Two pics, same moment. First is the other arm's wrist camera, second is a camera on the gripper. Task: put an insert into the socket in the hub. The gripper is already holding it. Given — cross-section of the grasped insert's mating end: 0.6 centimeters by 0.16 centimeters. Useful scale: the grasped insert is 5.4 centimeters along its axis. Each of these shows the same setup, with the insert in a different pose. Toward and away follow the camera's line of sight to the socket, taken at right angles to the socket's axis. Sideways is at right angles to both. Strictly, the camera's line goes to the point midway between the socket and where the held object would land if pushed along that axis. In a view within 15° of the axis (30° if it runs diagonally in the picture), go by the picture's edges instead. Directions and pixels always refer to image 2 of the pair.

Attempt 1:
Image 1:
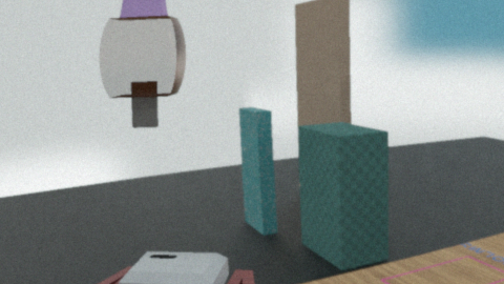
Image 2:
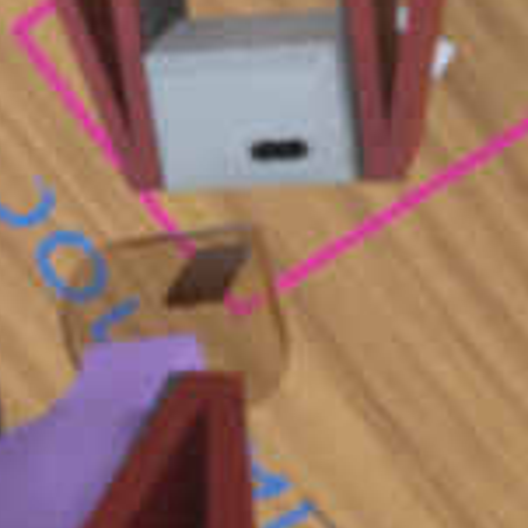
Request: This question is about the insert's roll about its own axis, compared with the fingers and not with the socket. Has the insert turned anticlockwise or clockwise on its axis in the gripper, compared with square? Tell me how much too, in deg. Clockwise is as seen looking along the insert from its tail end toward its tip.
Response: Anticlockwise, 10 degrees

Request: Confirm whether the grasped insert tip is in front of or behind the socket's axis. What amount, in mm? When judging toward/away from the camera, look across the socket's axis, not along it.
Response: In front, 1.5 mm

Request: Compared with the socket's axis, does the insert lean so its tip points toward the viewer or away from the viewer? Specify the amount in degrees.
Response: Toward, 1 degree

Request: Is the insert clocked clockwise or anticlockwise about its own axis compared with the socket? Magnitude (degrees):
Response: Anticlockwise, 6 degrees
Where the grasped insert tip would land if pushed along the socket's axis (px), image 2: (286, 140)

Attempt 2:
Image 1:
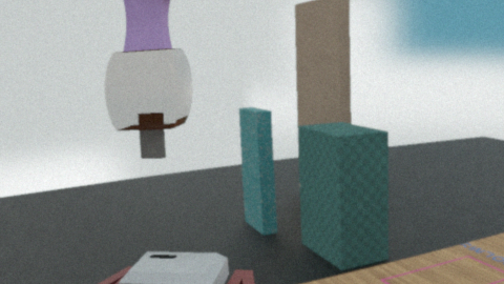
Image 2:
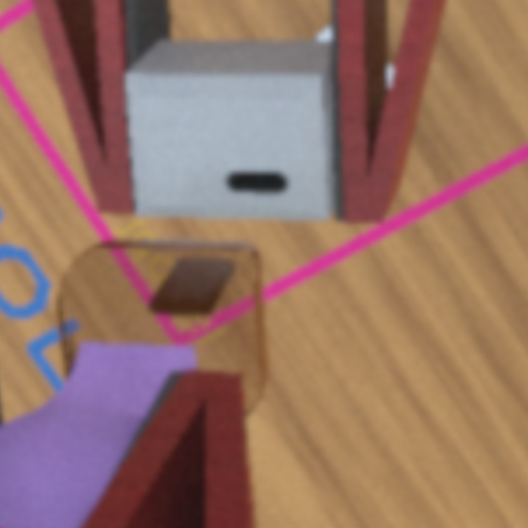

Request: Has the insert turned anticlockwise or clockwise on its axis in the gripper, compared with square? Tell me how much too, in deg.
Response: 0 degrees

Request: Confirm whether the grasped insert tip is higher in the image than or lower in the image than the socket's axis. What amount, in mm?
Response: 0.0 mm

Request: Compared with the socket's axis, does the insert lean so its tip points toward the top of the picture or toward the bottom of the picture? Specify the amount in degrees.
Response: 0 degrees

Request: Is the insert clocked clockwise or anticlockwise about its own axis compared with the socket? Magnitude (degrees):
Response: 0 degrees
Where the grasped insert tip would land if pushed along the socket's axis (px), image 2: (257, 182)

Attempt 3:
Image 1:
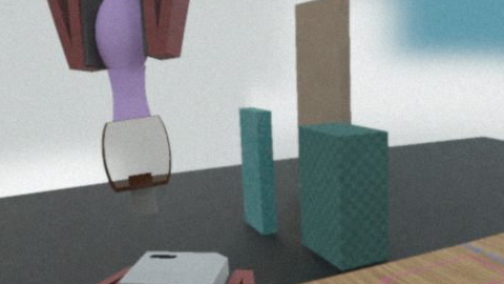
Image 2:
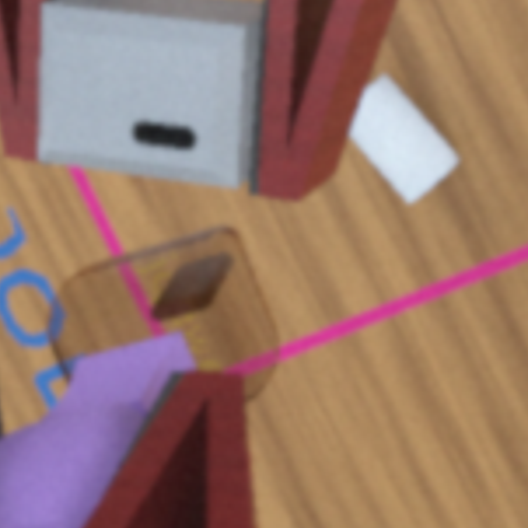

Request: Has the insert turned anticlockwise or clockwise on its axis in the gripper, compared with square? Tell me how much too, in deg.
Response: Anticlockwise, 18 degrees

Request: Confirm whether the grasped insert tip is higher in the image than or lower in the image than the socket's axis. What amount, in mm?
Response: Lower, 10.6 mm

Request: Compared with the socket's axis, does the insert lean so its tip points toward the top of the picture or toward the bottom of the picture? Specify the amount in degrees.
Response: Up, 5 degrees

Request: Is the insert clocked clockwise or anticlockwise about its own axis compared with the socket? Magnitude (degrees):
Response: Anticlockwise, 22 degrees
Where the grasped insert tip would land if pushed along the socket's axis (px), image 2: (230, 243)
